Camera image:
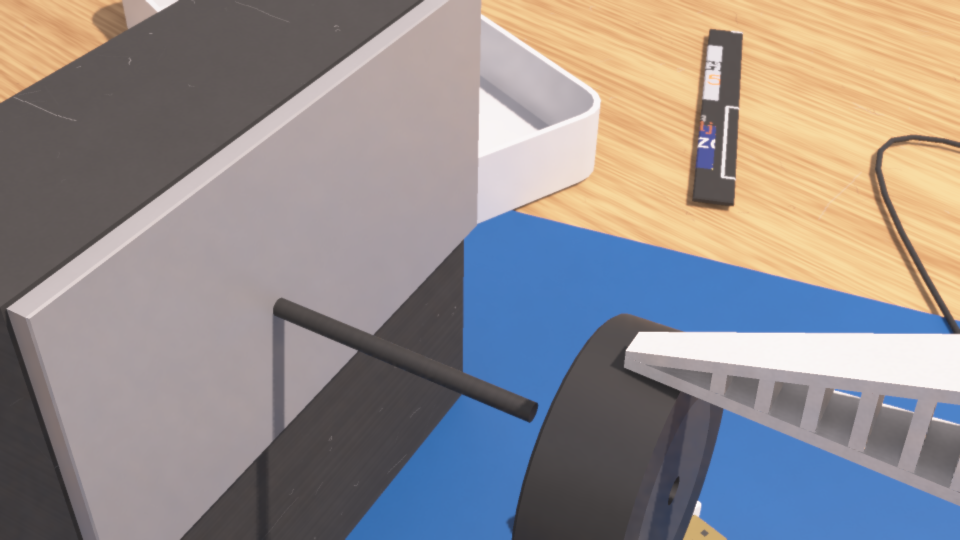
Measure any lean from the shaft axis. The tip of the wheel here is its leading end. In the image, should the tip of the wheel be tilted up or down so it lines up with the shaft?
up

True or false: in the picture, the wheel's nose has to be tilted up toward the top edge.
True

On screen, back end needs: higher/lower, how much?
Lower, 1.9°

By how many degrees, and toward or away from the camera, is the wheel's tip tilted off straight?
1.9 degrees, away from the camera.

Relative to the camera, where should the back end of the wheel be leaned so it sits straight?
Away from the camera

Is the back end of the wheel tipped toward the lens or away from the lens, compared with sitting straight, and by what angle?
Toward the lens, 1.9°

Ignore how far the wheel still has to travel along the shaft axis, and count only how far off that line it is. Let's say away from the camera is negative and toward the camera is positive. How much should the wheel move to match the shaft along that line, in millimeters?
-2.8 mm

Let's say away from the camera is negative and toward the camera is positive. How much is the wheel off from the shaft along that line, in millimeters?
+2.8 mm

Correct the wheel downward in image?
No

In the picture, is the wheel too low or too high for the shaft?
It's too low in the picture.
